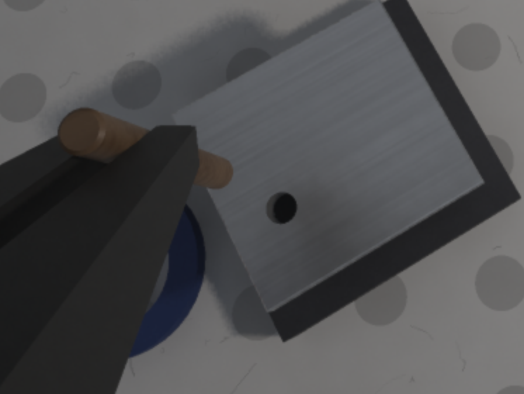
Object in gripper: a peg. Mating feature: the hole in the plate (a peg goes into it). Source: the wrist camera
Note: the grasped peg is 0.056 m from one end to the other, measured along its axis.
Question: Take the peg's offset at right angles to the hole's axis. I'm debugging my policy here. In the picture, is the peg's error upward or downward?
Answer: Upward
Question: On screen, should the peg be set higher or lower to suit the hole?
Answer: lower
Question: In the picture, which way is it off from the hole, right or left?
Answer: left
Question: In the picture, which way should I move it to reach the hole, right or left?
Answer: right
